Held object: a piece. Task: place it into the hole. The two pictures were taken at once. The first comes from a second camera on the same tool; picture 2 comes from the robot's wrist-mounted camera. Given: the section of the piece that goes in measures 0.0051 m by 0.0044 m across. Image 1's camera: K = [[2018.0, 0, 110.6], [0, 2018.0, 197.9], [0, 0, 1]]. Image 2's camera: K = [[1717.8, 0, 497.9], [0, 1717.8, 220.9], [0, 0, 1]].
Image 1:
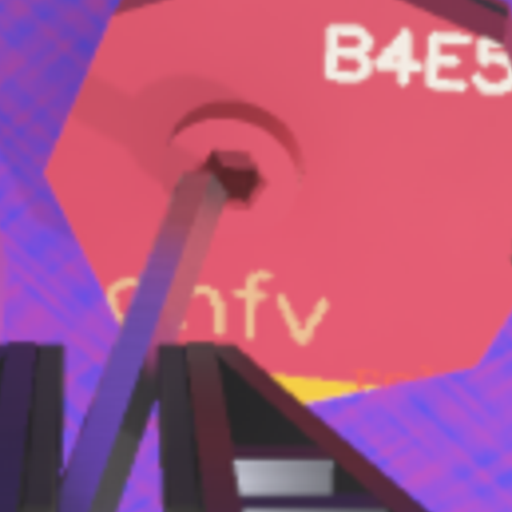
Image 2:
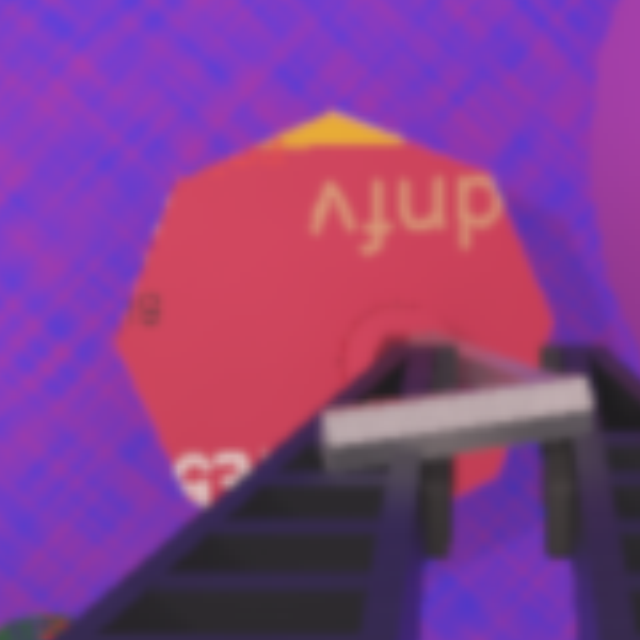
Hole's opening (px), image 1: (228, 179)
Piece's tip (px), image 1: (200, 190)
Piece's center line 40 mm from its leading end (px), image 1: (90, 489)
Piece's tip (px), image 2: (424, 352)
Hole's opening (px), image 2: (401, 363)
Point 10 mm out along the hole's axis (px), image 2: (417, 374)
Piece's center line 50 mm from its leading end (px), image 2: (547, 406)
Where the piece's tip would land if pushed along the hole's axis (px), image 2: (422, 351)
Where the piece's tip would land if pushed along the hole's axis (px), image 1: (202, 186)

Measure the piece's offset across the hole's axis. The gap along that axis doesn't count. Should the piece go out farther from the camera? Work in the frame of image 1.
No

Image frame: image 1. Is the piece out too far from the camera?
Yes

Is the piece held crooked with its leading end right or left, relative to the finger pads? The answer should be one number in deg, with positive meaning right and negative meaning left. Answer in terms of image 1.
13.7

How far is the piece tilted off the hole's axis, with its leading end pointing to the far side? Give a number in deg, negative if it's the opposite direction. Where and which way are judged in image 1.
-1.8

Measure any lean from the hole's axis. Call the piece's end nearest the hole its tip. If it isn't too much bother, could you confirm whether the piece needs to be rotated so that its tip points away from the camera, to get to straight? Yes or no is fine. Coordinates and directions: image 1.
Yes
